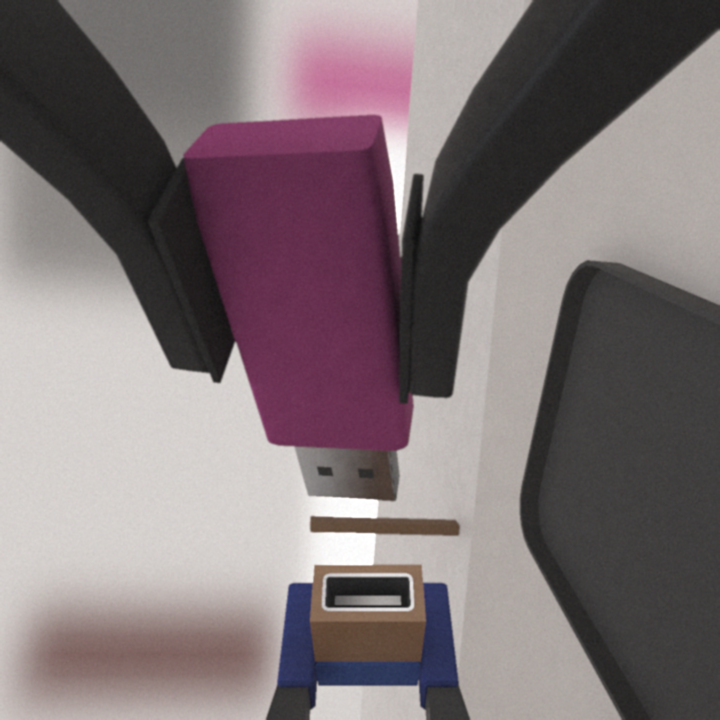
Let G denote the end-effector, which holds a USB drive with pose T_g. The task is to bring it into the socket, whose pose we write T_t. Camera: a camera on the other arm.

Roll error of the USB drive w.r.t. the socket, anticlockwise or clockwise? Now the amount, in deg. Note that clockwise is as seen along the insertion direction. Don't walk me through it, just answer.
clockwise, 9°
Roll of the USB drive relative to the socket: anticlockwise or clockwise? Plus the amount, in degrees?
clockwise, 9°
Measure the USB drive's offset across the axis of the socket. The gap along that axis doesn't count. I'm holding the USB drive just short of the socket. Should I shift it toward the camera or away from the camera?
I should shift it toward the camera.
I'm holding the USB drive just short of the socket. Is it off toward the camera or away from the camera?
It's off away from the camera.
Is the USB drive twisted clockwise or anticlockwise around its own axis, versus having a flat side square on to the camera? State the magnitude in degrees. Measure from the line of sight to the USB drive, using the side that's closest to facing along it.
clockwise, 19°
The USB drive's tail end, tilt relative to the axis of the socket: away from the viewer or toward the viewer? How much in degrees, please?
away, 1°
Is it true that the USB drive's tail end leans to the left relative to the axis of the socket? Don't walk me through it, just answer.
yes
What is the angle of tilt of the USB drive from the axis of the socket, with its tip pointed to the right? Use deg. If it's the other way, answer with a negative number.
6
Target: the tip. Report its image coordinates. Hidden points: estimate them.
(354, 486)
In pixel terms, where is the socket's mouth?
(367, 591)
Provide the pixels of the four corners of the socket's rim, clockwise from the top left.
(326, 576), (409, 576), (411, 608), (324, 608)
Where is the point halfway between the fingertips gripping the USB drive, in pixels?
(316, 362)
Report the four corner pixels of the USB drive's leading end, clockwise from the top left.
(314, 470), (400, 475), (396, 502), (307, 497)
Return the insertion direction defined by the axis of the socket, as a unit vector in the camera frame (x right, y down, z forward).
[0.00, 0.75, 0.66]
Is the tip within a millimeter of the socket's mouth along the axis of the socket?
no
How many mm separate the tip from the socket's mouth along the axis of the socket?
17.9 mm
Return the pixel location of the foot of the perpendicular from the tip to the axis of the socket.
(367, 520)
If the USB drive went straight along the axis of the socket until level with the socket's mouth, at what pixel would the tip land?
(355, 558)
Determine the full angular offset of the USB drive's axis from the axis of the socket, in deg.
6°
